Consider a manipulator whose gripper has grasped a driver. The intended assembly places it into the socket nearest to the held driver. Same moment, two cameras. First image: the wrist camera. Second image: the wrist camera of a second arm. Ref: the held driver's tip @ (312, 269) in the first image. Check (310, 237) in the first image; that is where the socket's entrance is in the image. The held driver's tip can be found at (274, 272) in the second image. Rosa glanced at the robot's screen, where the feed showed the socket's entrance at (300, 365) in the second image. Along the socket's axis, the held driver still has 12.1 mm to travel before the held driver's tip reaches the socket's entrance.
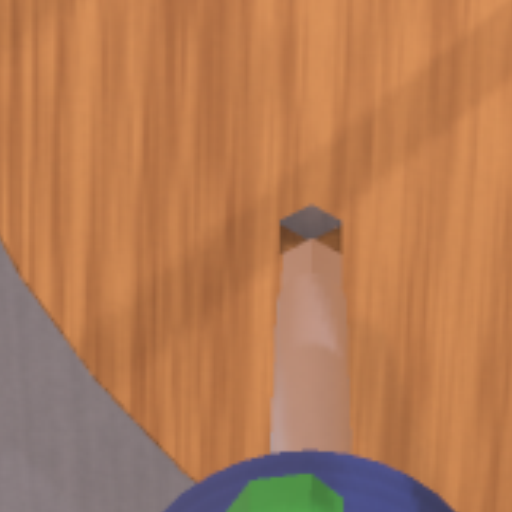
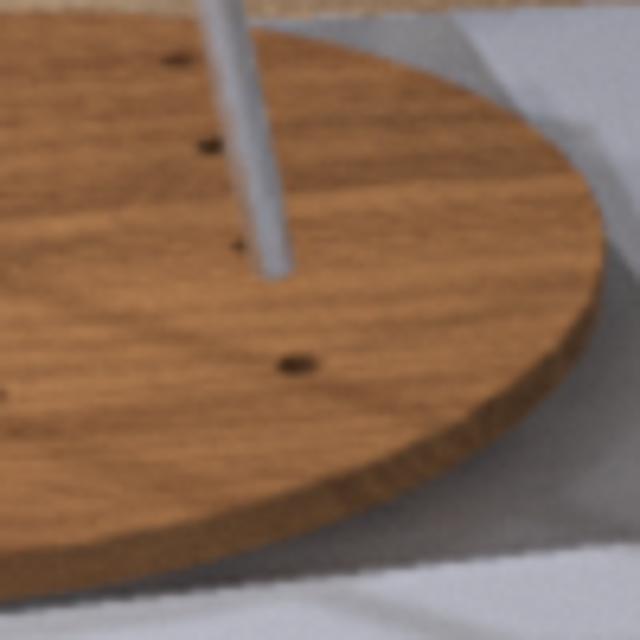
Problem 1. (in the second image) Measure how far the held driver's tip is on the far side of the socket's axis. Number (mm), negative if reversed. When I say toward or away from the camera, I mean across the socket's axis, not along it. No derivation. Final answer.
-0.4
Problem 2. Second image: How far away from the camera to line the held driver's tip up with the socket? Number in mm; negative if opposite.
0.4
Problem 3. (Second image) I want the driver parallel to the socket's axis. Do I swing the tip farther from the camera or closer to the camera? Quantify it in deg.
Closer, 1.6°
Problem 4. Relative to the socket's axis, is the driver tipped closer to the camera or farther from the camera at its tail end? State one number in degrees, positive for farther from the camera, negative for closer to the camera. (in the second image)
-1.6
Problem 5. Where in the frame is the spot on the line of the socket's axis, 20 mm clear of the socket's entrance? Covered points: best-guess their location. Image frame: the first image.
(309, 347)
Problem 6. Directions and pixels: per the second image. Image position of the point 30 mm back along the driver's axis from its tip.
(223, 25)
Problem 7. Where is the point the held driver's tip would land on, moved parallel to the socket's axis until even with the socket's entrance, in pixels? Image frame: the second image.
(276, 367)
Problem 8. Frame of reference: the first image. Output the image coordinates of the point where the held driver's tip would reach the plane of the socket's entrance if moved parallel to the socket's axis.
(312, 206)
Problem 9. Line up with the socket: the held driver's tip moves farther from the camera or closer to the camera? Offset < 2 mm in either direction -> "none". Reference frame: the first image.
Farther
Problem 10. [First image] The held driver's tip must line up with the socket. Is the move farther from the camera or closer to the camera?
Farther
